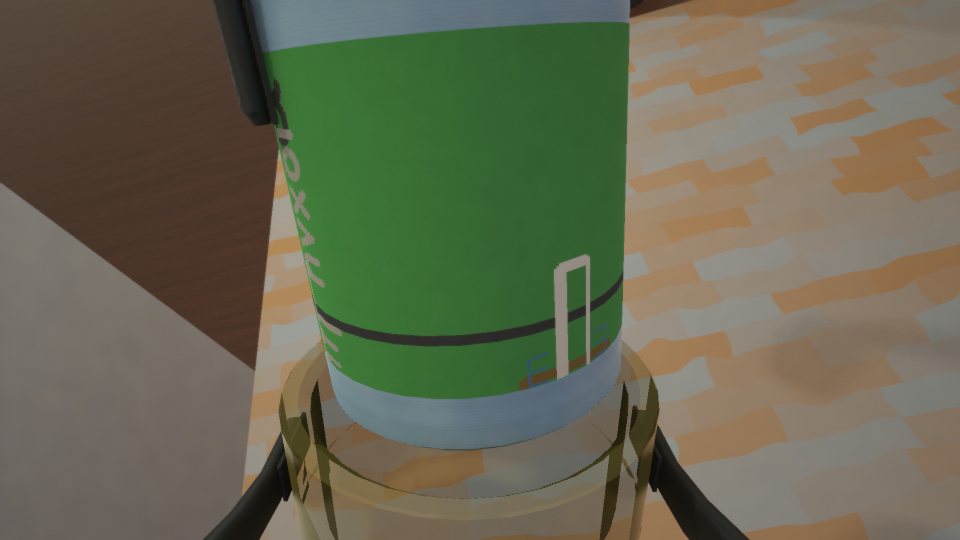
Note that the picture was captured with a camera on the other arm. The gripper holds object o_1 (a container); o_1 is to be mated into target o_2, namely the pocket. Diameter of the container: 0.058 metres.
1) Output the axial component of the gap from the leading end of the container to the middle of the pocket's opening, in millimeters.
2

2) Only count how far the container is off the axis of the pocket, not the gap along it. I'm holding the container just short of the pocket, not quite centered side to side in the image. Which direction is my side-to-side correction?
Leftward.

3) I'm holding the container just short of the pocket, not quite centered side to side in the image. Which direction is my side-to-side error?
Rightward.

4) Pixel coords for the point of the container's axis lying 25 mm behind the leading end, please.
(466, 247)

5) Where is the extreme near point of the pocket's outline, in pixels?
(470, 488)

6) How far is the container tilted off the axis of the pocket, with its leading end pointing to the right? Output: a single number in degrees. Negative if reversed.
+4

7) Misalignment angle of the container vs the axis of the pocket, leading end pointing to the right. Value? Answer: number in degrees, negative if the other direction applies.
+4

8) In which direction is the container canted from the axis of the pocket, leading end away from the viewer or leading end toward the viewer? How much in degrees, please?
0°

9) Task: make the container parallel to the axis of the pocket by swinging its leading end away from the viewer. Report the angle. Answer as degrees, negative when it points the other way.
0

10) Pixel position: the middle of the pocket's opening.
(470, 371)

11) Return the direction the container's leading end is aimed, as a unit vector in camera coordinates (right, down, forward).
[0.08, 0.92, 0.37]

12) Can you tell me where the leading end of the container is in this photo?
(476, 360)

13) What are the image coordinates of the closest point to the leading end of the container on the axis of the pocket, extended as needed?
(470, 362)

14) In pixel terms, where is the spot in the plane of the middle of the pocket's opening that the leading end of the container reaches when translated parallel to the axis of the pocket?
(476, 369)

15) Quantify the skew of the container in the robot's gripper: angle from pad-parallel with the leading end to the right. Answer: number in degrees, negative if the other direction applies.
-1
